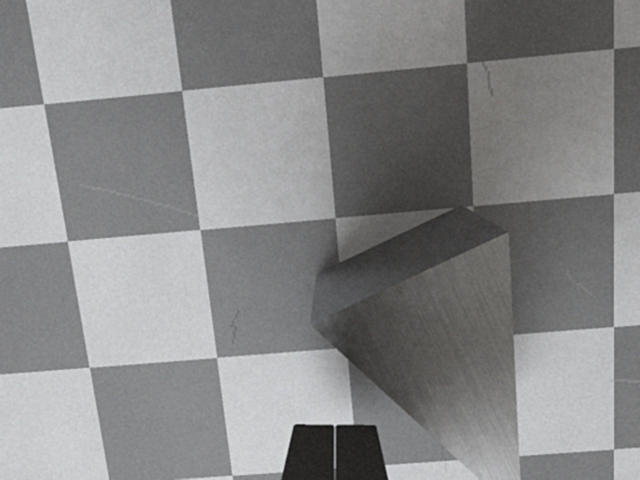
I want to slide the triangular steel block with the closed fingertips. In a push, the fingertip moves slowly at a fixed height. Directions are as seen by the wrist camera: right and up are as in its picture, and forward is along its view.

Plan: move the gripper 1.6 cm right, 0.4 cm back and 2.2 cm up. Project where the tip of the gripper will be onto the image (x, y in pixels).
(421, 364)

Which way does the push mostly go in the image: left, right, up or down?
up

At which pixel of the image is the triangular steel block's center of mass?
(430, 328)

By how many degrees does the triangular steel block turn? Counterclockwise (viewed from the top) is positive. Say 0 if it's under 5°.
0

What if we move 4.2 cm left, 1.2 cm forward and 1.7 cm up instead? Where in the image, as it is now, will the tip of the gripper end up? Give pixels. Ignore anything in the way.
(132, 372)

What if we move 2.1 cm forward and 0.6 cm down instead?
(332, 463)

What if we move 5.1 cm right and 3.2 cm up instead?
(604, 307)

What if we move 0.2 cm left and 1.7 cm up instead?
(326, 382)
